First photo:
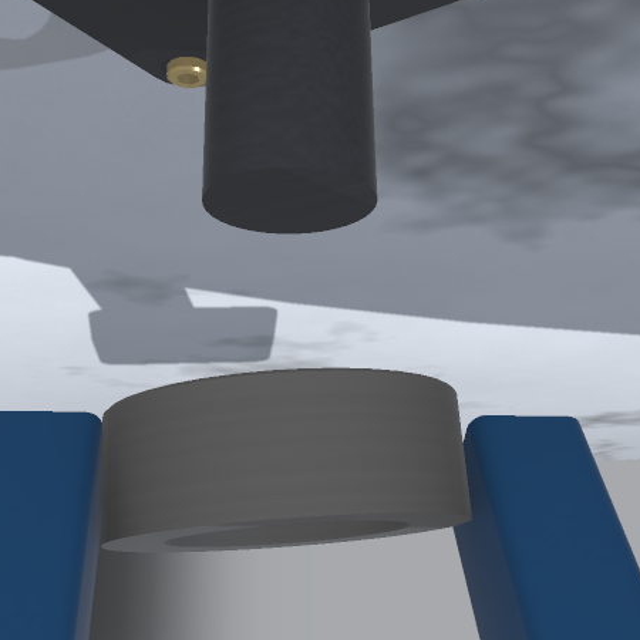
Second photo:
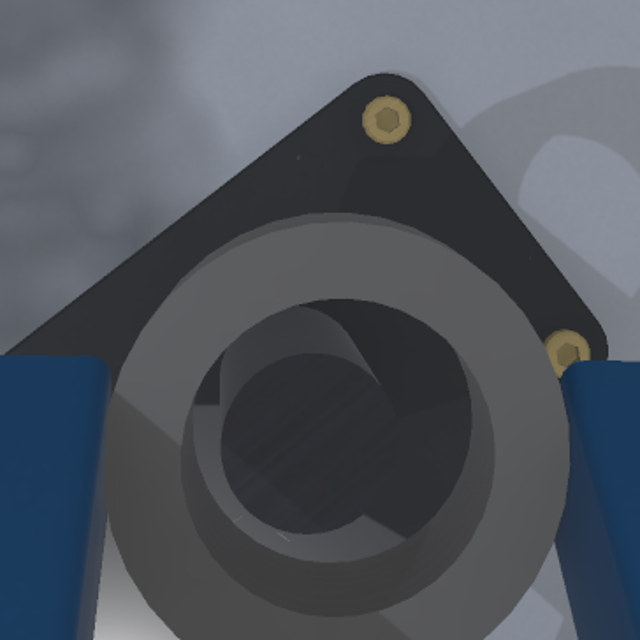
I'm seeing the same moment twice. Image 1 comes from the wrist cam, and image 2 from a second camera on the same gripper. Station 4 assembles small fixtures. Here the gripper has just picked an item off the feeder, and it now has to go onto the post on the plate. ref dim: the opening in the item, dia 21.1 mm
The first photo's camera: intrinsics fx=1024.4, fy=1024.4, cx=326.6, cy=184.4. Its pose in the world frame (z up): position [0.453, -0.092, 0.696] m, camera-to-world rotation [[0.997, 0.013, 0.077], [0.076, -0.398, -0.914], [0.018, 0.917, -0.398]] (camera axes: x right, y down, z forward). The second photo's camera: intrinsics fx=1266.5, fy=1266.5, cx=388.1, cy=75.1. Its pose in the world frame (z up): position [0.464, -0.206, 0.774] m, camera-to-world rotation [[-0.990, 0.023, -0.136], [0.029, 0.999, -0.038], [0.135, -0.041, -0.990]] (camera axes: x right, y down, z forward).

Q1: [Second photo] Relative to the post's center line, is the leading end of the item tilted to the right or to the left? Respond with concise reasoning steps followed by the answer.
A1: Leading end at (333, 420)
10 mm back along its center line: (338, 453)
If it were straight, that would be at (347, 454)
The difference has a component of 8.2 px to the left
At about 14.7 px/mm, that's 8.2 / 14.7 = 0.6 mm
Its rear end leans asin(0.6 / 10) = 3° that way, so its leading end points to the right
Answer: Right
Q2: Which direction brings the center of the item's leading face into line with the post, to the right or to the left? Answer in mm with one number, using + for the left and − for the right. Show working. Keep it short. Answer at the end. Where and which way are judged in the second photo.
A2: Leading end at (333, 420), post at (310, 443)
Gap along the axis ≈ 17.5 mm
Pushed straight on, it lands at (315, 375)
Its miss has a component of 4.6 px to the right
Scale that way ≈ 11.21 px/mm
Offset = 4.6 / 11.21 = 0.4 mm
Answer: 0.4
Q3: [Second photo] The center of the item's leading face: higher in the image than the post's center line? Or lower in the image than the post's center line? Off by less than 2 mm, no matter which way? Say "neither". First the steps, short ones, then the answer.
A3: Leading end at (333, 420), post at (310, 443)
Gap along the axis ≈ 17.5 mm
Pushed straight on, it lands at (315, 375)
Its miss has a component of 67.4 px toward the top of the picture
Scale that way ≈ 11.33 px/mm
Offset = 67.4 / 11.33 = 5.9 mm
Answer: Higher
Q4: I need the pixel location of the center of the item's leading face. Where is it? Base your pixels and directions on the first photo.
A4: (281, 408)
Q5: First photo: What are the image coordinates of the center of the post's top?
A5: (289, 203)
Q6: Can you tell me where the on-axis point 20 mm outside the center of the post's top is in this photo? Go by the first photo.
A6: (290, 424)
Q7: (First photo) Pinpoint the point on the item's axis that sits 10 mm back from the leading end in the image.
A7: (287, 524)
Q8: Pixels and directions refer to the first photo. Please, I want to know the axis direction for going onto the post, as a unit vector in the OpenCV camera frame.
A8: [-0.02, -0.92, 0.40]
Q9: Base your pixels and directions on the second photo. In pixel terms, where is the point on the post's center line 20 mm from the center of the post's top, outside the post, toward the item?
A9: (331, 510)
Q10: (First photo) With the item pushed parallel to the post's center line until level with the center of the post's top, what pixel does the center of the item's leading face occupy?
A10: (281, 226)
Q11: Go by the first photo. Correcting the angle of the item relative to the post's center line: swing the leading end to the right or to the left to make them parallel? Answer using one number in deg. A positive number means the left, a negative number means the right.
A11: -3
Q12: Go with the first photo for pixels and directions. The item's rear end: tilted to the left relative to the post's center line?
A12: No
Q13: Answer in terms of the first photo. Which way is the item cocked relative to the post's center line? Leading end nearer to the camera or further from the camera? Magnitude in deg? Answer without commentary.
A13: 0°
